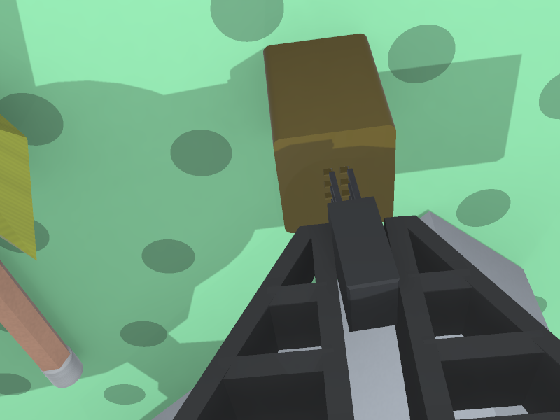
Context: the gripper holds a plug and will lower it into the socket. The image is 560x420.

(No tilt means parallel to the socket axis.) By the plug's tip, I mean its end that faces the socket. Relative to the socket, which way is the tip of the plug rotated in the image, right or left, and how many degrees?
Left, 2 degrees
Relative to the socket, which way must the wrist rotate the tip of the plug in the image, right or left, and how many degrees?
Right, 2 degrees
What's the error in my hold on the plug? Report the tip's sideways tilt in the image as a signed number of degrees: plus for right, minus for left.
-2°
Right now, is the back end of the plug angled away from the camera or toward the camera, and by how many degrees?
Toward the camera, 2 degrees
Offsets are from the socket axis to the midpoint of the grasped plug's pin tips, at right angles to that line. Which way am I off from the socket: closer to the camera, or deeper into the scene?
Closer to the camera.
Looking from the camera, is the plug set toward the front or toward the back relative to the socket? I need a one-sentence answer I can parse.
It is set toward the front.
